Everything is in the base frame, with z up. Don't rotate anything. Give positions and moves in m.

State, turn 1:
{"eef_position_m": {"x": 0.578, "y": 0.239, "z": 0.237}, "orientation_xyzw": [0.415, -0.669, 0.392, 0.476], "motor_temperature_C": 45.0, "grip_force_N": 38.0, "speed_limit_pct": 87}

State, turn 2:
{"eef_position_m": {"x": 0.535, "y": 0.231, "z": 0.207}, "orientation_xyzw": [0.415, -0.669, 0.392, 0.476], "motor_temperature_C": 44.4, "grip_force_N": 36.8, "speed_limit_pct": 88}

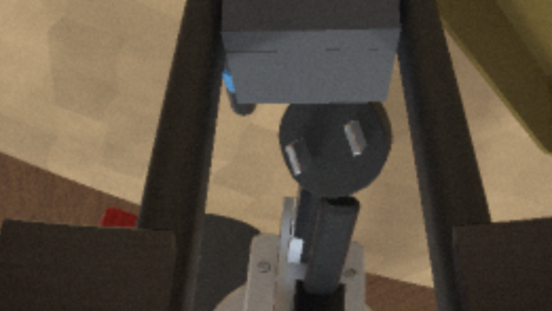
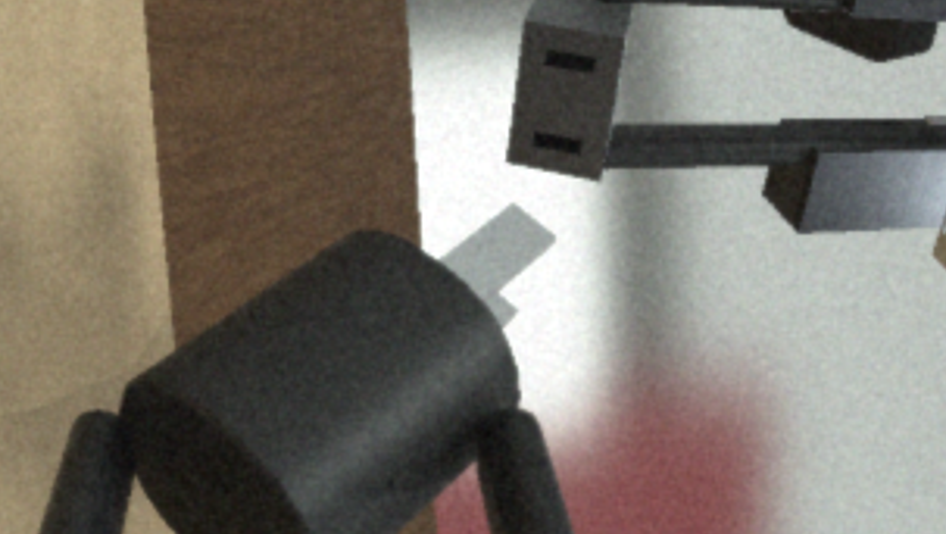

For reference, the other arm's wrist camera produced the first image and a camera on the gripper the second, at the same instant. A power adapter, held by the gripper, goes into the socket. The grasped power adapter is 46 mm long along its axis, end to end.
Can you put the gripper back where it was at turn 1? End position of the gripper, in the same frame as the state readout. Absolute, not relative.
{"x": 0.578, "y": 0.239, "z": 0.237}
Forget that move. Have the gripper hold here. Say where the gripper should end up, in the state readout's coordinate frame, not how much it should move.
{"x": 0.535, "y": 0.231, "z": 0.207}
